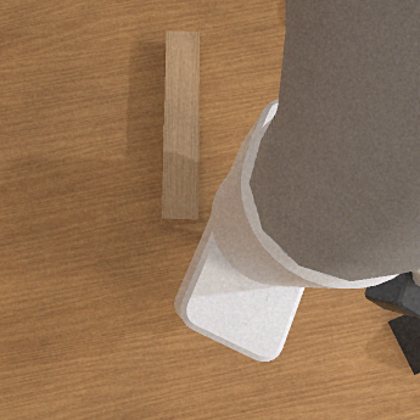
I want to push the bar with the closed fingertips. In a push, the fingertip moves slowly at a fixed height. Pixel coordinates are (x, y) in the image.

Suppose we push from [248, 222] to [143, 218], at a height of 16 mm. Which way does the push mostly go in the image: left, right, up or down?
left

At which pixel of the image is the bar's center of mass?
[180, 125]

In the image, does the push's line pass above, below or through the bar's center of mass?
Below it

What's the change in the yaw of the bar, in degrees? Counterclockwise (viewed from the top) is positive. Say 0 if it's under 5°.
-23
